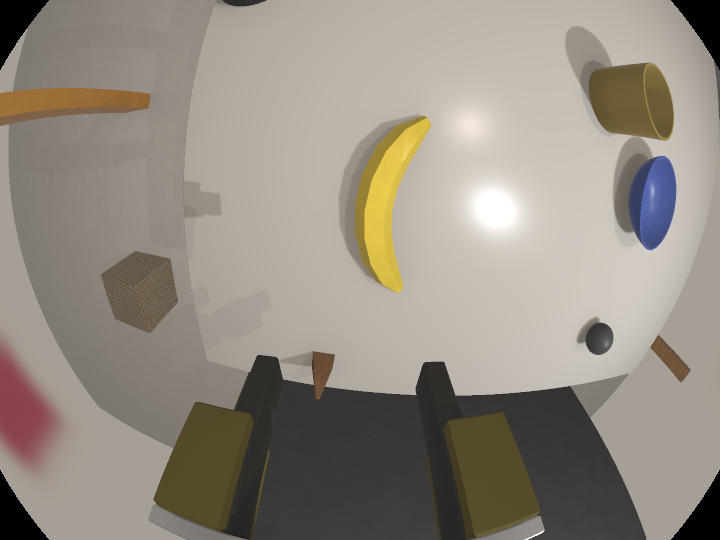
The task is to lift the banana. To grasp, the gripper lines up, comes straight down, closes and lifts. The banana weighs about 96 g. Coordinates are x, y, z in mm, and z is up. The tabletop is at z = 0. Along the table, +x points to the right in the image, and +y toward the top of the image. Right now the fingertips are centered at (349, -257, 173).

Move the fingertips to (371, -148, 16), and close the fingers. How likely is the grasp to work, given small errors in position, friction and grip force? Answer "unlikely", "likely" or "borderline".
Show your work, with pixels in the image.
Open fingertips: (348, 114) and (412, 118)
Their height above the table: 16 mm
Way in: a finger hits the banana at (413, 127).
Answer: unlikely

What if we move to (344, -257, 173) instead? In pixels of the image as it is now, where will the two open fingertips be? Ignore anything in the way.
(269, 369) and (405, 376)

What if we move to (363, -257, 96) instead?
(333, 277) and (416, 280)

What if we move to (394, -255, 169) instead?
(397, 362) and (512, 355)

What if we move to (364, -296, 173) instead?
(327, 423) and (433, 421)
